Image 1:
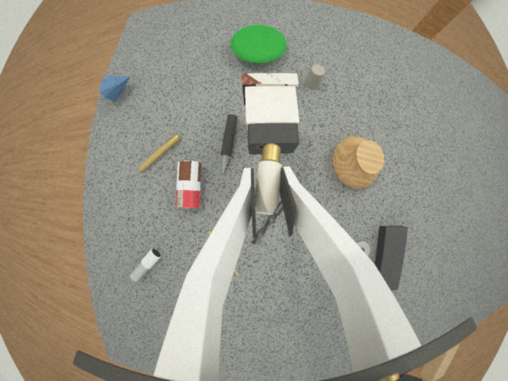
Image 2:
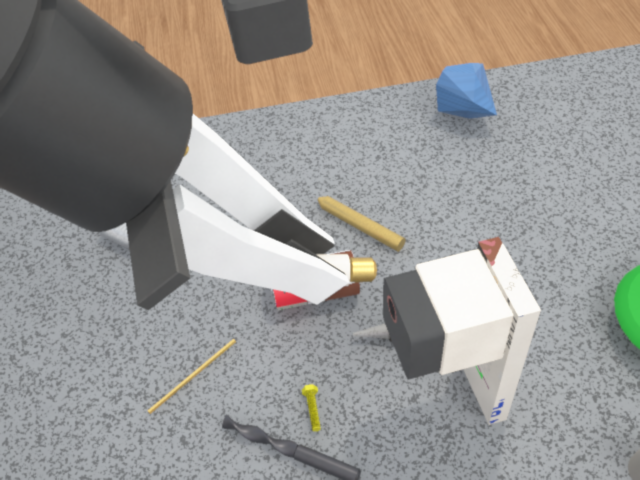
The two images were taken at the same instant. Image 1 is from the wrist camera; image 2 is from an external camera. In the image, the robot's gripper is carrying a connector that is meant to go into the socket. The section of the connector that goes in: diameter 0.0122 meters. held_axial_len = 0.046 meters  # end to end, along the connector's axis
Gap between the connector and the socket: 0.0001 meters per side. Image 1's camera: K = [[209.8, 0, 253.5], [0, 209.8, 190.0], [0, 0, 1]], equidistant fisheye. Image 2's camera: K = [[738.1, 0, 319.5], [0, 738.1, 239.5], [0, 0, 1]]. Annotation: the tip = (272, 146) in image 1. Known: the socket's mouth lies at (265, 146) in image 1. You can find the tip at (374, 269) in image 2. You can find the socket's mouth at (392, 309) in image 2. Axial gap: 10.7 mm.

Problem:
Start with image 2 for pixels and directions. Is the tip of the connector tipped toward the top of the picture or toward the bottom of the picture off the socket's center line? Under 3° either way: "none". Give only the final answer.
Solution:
Down
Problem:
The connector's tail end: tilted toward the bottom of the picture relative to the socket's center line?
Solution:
No
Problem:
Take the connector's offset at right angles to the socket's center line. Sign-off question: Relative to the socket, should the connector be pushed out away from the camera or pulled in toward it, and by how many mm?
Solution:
Out away from the camera, 37 mm
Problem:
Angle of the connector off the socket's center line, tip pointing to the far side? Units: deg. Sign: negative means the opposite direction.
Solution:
3
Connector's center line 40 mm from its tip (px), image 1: (266, 203)
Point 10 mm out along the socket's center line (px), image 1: (265, 157)
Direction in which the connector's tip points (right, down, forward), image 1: [0.12, -0.97, 0.21]
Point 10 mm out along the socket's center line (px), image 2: (374, 313)
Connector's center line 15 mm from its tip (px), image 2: (345, 270)
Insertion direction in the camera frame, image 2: [0.96, -0.24, 0.13]
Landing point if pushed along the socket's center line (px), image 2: (395, 264)
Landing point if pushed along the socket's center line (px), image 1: (271, 131)
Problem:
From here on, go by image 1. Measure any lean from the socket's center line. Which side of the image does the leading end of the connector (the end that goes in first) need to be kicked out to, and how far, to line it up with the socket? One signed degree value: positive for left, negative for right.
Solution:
8°
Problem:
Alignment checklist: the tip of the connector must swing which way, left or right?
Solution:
left
